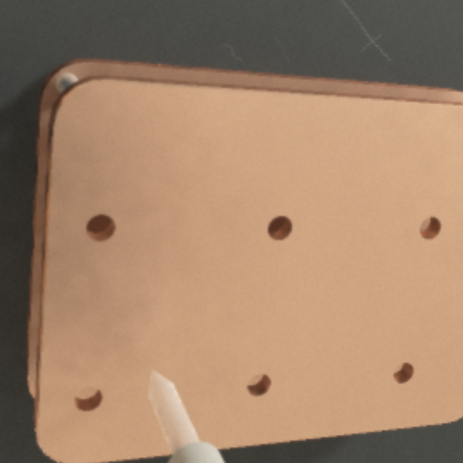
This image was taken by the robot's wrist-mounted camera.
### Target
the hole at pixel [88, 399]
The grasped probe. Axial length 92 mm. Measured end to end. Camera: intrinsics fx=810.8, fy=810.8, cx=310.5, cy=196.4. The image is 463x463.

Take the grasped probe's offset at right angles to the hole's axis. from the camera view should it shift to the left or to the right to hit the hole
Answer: to the left

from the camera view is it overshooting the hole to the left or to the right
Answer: to the right

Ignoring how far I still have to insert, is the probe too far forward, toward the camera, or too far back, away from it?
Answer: It's too far forward.

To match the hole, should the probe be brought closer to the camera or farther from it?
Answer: Farther
